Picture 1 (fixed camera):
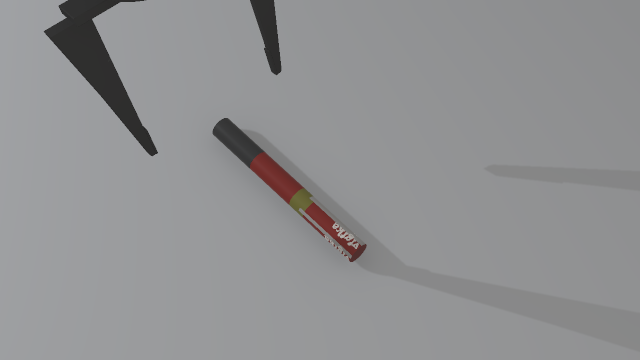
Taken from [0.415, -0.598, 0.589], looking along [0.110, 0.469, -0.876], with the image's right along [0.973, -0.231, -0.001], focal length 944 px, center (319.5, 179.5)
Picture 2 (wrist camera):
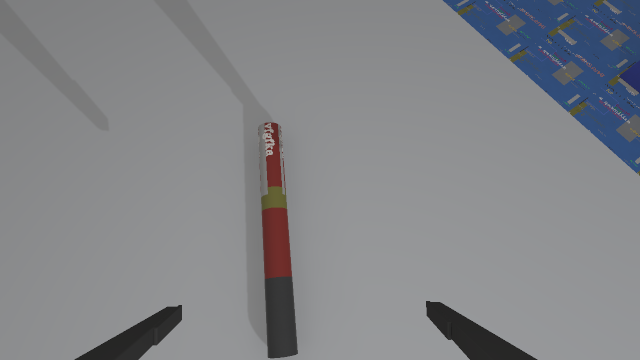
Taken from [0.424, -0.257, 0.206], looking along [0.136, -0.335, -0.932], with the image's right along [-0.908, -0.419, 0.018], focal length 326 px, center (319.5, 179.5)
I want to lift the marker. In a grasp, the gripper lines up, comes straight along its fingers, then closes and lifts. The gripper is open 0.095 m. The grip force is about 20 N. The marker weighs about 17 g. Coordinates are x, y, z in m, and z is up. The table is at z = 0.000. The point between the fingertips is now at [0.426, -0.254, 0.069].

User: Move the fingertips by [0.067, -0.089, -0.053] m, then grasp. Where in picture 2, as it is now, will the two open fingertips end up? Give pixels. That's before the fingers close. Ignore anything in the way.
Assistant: [201, 131] and [345, 131]

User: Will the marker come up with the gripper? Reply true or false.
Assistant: false
